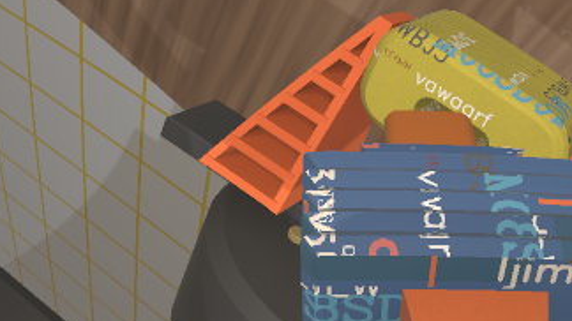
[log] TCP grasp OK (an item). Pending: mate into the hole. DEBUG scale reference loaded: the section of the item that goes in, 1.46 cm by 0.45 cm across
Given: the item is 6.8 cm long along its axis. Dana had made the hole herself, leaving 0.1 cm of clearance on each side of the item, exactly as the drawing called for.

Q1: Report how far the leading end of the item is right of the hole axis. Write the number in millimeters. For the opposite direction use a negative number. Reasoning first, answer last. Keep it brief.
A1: Leading end at (427, 121), hole at (451, 128)
Gap along the axis ≈ 17.3 mm
Pushed straight in, it lands at (466, 95)
Its miss has a component of 12.5 px right
Scale that way ≈ 5.07 px/mm
Offset = 12.5 / 5.07 = 2.5 mm
Answer: 2.5
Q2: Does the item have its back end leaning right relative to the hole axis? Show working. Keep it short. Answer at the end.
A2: Leading end at (427, 121)
30 mm back along its center line: (449, 235)
If it were straight, that would be at (335, 186)
The difference has a component of 103.9 px right
At about 6.81 px/mm, that's 103.9 / 6.81 = 15.3 mm
Its back end leans asin(15.3 / 30) = 31° that way, so its leading end points left
Answer: yes
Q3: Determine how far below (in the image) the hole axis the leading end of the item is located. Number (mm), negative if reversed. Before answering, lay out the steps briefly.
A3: Leading end at (427, 121), hole at (451, 128)
Gap along the axis ≈ 17.3 mm
Pushed straight in, it lands at (466, 95)
Its miss has a component of 35.9 px up in the image
Scale that way ≈ 4.92 px/mm
Offset = 35.9 / 4.92 = 7.3 mm
Answer: -7.3
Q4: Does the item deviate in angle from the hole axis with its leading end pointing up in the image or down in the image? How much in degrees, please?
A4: 10° up
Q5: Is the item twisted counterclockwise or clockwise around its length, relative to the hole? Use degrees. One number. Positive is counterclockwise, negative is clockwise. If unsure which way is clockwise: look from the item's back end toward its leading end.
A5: 19
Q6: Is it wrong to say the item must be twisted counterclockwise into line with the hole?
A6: Yes
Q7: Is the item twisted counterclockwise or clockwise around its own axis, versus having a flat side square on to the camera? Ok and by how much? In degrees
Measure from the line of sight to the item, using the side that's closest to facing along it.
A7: 15° clockwise
